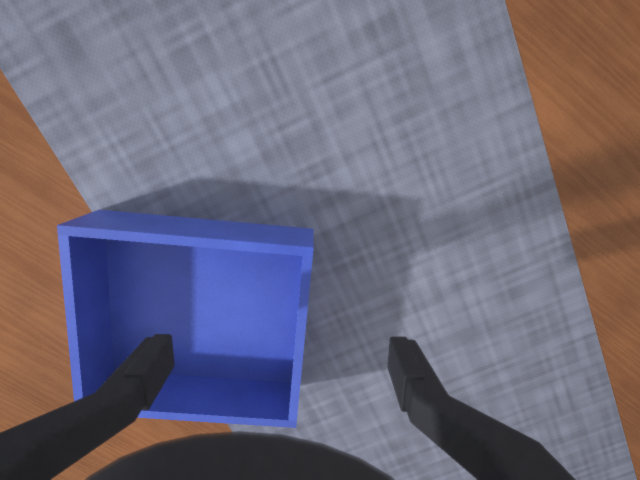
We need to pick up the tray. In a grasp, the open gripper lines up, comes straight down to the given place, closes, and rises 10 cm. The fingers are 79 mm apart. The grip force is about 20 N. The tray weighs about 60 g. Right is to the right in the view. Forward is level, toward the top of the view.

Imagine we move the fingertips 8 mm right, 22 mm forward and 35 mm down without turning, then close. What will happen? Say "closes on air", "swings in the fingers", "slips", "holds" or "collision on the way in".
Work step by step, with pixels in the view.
Open fingertips: [213, 262] and [392, 265]
Their height above the table: 18 mm
Way in: clear.
The fingers overlap it by 13 mm from their tips.
Width at the pads: 4 mm
Once gripped, the pads press on it head-on.
Weight: about 60 g
Center of mass: [200, 314], 58 mm horizontally from the middle of where it's gripped
The pads can hold that.
Answer: holds
